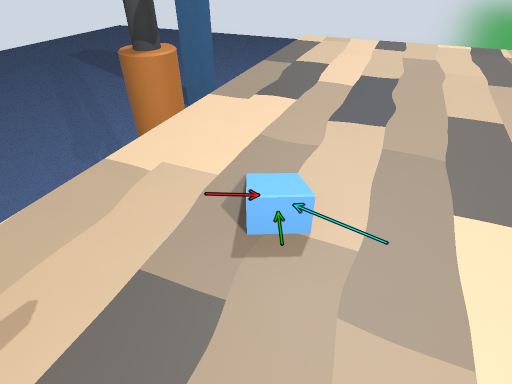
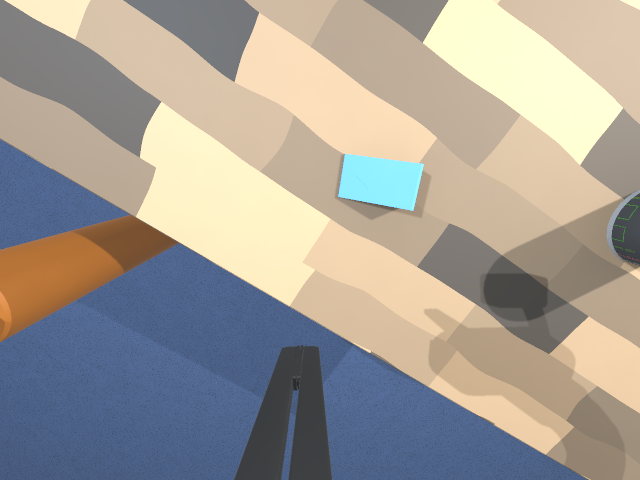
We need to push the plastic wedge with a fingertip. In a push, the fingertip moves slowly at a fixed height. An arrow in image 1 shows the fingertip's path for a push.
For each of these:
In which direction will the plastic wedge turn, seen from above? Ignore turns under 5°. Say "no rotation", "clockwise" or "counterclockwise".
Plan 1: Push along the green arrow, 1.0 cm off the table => no rotation
